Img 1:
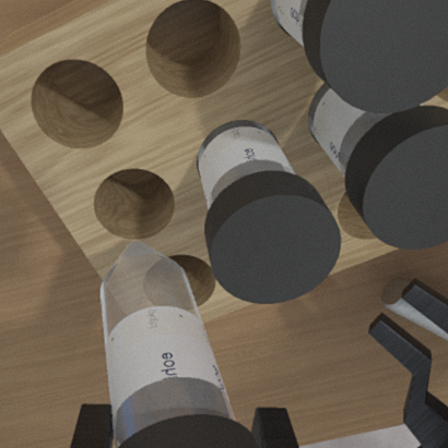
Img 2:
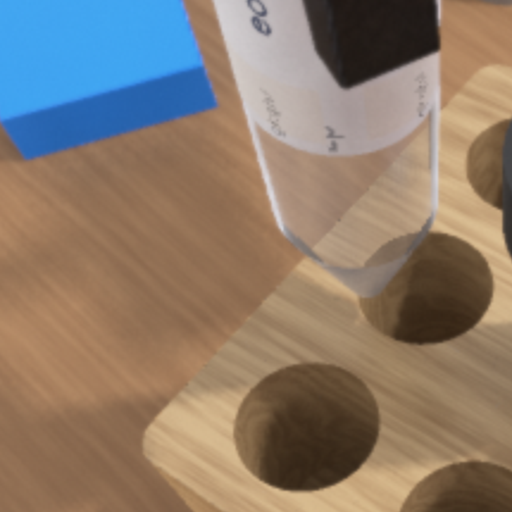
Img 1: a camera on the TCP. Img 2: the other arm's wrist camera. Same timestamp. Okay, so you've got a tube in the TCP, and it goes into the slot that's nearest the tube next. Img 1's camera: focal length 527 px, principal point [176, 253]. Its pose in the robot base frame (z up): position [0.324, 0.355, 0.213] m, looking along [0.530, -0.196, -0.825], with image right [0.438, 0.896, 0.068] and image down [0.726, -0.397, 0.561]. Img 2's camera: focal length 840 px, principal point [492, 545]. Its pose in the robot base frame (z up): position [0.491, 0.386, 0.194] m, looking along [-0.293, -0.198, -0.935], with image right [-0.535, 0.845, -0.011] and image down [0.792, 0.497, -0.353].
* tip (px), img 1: [135, 249]
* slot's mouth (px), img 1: [134, 205]
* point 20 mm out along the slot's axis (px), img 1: [134, 235]
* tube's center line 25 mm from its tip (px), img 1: [144, 290]
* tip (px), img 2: [367, 282]
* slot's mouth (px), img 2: [425, 286]
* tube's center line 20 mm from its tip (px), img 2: [358, 216]
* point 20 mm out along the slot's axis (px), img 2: [416, 218]
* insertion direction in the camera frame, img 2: [0.01, 0.35, 0.94]
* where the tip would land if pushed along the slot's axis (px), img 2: [374, 312]
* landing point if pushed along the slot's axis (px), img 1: [135, 234]
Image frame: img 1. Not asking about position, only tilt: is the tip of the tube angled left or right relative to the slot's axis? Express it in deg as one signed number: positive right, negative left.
-6.3
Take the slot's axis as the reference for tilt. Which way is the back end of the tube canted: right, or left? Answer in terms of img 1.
It's canted right.
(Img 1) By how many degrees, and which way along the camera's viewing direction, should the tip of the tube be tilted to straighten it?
1.6° toward the camera
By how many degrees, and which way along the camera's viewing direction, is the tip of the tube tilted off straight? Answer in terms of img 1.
1.6° away from the camera
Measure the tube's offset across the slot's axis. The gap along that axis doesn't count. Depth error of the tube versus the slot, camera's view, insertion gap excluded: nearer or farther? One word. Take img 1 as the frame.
farther
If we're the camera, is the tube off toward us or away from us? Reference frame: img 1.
away from us
